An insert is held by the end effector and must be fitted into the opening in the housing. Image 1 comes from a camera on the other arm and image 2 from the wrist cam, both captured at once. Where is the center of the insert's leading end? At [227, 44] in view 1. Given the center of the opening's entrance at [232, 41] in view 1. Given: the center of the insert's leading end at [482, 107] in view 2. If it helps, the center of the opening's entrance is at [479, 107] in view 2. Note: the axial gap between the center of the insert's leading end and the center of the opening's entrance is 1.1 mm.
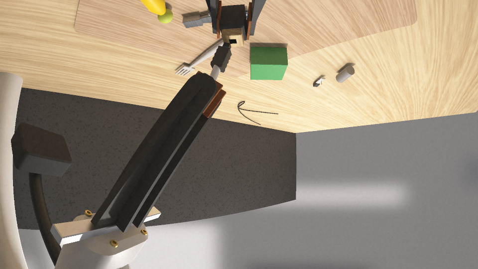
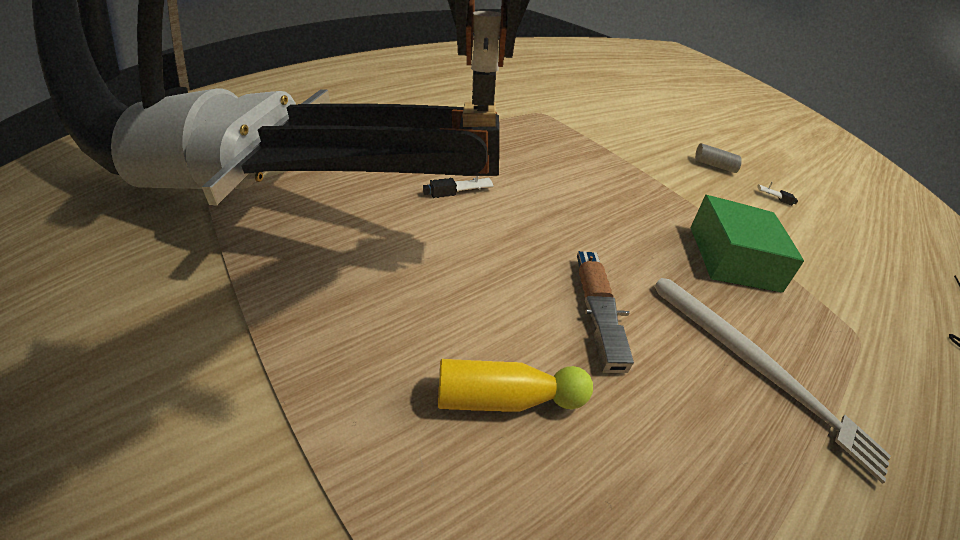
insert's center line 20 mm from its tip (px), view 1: [216, 70]
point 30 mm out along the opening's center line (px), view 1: [230, 82]
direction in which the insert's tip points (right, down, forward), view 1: [0.34, -0.93, 0.14]
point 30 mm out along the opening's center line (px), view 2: [478, 33]
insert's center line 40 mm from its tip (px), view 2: [487, 16]
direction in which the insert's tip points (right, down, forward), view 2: [-0.03, 0.48, 0.88]
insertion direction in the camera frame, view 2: [0.01, 0.73, 0.68]
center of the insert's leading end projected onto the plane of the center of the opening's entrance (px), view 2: [482, 110]
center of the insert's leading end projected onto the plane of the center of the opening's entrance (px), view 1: [227, 43]
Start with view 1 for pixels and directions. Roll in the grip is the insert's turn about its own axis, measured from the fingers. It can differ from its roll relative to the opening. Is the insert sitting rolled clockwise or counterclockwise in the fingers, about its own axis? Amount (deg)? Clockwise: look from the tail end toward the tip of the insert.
Hard to tell from this view: probably between 12 deg clockwise and 23 deg counterclockwise. A closer look or another angle would help.
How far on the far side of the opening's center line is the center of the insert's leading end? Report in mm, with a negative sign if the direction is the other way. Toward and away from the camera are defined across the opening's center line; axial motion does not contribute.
2.0
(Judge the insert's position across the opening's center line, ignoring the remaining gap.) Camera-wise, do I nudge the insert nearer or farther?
nearer
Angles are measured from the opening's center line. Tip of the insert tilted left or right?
Right
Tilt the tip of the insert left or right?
Left
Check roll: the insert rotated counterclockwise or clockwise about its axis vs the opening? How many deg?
Hard to tell from this view: somewhere between 20 deg clockwise and 16 deg counterclockwise. A closer look or another angle would help.
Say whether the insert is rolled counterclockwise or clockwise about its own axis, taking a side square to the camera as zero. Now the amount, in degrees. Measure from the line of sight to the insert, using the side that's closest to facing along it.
Unclear from this view: somewhere between 14 deg clockwise and 44 deg counterclockwise. A closer look or another angle would help.
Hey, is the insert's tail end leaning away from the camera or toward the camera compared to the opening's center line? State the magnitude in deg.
away, 7 deg
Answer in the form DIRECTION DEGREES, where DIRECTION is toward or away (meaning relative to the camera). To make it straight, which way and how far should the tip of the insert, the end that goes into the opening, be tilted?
away 7
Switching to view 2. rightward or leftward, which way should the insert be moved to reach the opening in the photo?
leftward
